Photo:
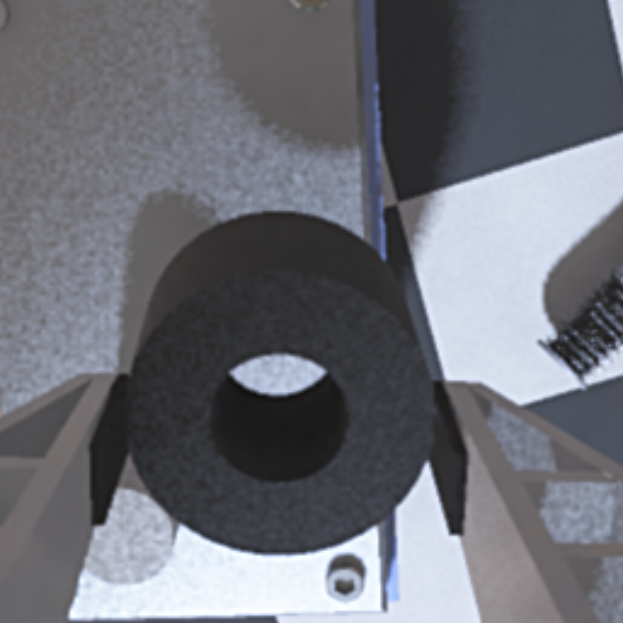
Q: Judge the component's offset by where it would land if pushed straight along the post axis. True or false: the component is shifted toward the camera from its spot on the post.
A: True
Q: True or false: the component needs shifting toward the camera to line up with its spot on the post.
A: False
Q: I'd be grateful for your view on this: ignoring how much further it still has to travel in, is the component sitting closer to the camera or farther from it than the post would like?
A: closer
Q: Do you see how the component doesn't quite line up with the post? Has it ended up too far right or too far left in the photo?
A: It's ended up too far right.
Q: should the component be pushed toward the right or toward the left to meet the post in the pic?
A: toward the left
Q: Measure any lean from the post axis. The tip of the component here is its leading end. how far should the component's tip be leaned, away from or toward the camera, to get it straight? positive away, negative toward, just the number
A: +3°
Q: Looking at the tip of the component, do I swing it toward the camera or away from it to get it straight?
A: Away
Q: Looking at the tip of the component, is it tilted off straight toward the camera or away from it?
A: Toward
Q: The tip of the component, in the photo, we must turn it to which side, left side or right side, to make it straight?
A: right
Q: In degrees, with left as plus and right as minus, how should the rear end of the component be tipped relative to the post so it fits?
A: +4°
